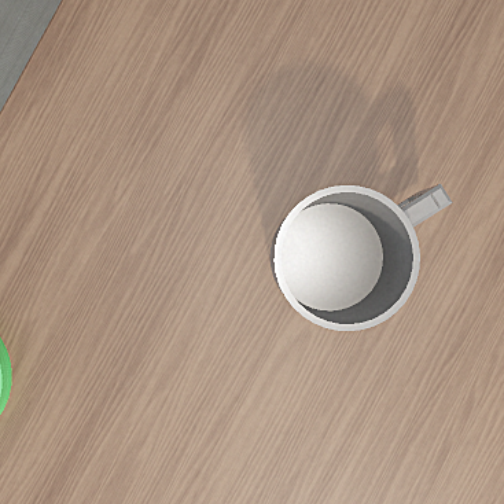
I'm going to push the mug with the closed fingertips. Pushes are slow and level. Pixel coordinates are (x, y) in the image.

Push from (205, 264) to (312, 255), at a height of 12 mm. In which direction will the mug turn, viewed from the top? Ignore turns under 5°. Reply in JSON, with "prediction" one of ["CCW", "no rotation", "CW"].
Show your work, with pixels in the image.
In the image, it goes mostly right.
The center of mass is at (344, 251). Projected to the push's height, it's at (339, 251).
The push's line passes through the center of mass.
Pushing right, through the center of mass, slides it with almost no turn.
Answer: {"prediction": "no rotation"}
